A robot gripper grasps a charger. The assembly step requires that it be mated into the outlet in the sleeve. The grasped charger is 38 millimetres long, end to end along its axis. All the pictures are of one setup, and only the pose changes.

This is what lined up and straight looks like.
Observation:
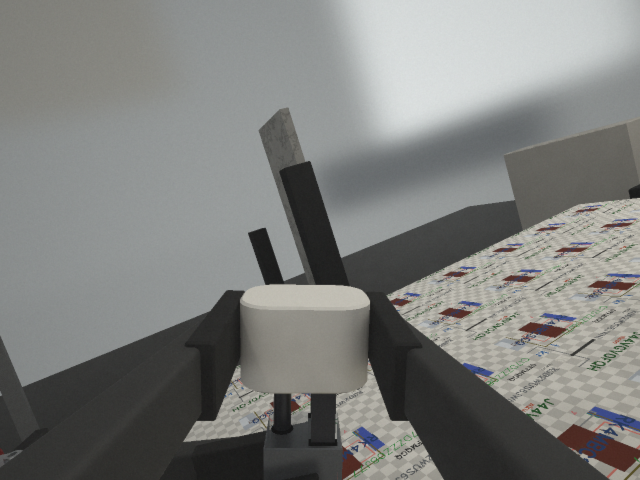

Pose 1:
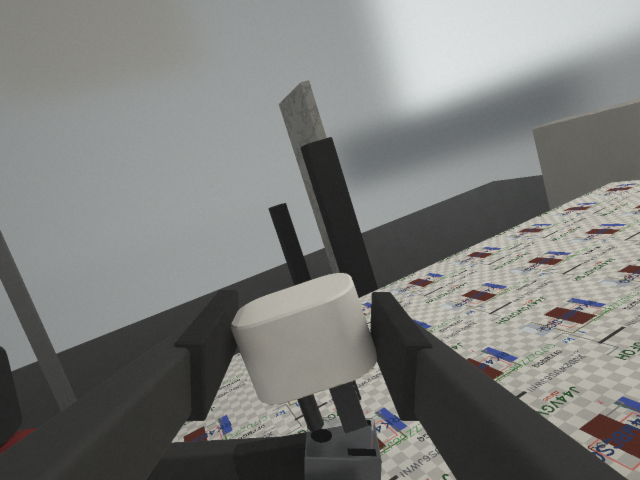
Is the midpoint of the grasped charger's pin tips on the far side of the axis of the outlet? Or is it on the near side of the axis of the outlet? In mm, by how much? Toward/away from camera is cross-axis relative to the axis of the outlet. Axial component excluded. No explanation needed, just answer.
near side, 0.9 mm
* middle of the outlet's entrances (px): (341, 436)
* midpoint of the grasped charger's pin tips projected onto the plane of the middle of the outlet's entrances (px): (336, 437)

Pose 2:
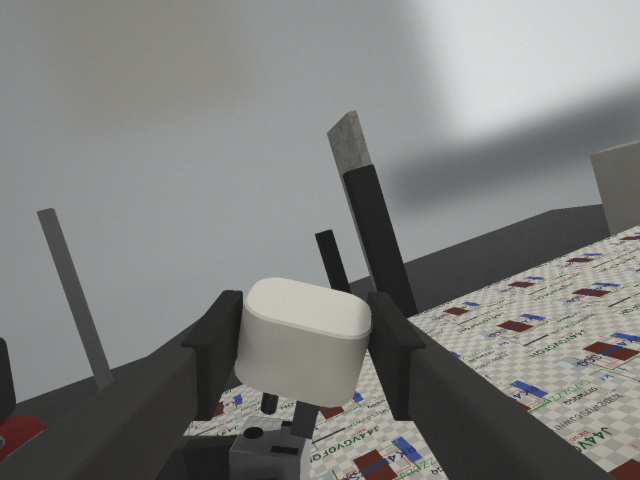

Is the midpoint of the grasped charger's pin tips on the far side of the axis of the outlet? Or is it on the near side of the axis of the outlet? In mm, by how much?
near side, 1.1 mm

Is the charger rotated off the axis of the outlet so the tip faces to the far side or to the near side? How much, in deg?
far side, 14°
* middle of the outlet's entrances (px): (272, 434)
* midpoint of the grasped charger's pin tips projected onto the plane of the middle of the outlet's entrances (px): (287, 436)

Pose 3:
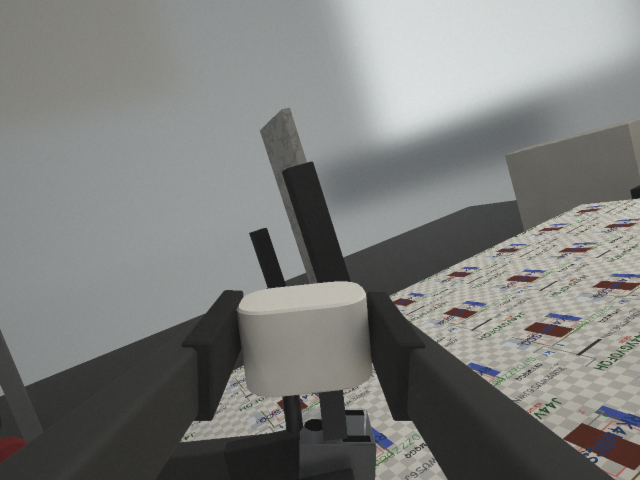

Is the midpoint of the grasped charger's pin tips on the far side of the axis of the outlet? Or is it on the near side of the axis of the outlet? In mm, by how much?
near side, 2.9 mm

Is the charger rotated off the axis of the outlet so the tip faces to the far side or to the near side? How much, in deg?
far side, 1°
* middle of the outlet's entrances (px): (335, 424)
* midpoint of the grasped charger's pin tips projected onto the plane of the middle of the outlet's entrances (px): (315, 430)

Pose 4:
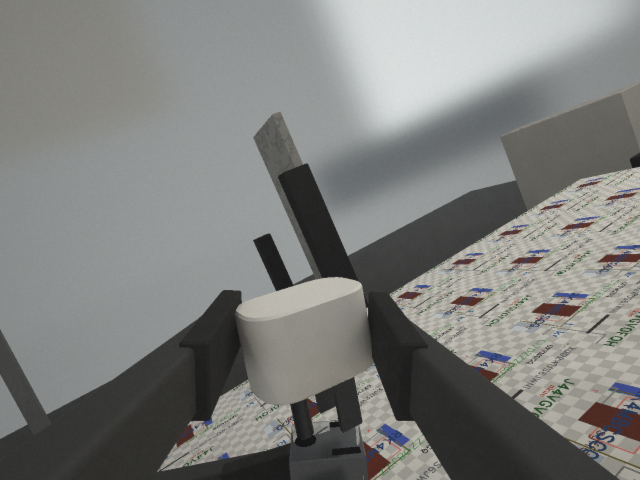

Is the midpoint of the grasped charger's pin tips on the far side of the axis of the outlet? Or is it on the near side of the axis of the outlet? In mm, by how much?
near side, 2.0 mm
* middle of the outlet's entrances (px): (326, 438)
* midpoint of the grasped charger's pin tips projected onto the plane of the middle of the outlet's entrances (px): (325, 442)

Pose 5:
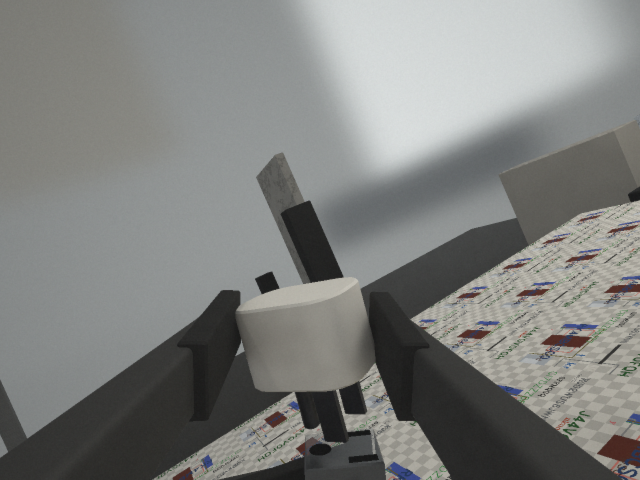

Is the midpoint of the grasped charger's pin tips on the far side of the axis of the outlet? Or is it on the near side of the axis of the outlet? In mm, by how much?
0.0 mm

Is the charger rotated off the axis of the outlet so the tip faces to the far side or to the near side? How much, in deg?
far side, 2°
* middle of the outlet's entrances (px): (341, 447)
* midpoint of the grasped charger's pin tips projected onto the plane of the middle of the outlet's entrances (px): (332, 448)

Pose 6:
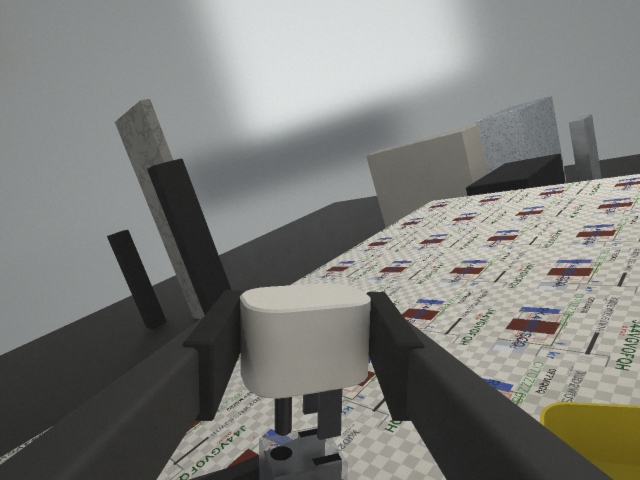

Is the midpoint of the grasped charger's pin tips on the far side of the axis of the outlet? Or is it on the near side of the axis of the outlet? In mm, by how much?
near side, 0.1 mm

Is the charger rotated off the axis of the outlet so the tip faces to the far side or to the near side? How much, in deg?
0°
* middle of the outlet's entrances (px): (301, 448)
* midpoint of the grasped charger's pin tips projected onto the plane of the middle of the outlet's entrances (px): (303, 449)

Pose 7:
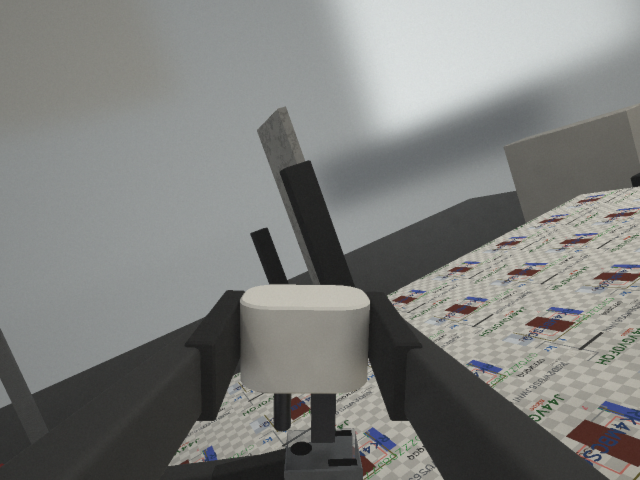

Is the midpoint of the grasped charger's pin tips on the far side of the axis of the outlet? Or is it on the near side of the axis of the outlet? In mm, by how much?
far side, 0.2 mm

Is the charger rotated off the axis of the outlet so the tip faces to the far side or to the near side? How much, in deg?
0°
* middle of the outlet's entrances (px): (322, 447)
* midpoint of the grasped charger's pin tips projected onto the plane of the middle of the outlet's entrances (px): (303, 447)
